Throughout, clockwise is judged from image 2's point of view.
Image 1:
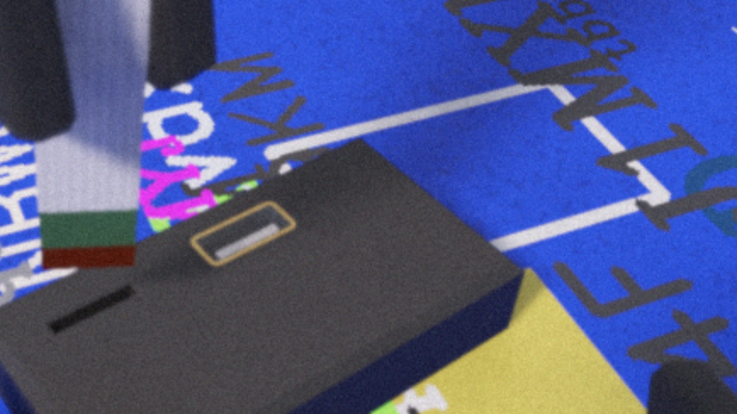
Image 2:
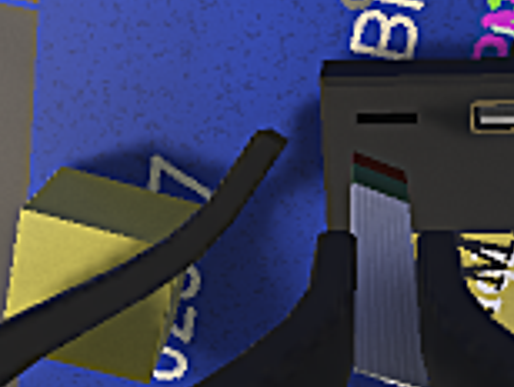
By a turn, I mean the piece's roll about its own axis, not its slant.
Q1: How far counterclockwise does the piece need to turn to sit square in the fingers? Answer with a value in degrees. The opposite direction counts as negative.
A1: 27
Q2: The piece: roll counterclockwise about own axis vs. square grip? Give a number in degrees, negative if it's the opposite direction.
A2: -27
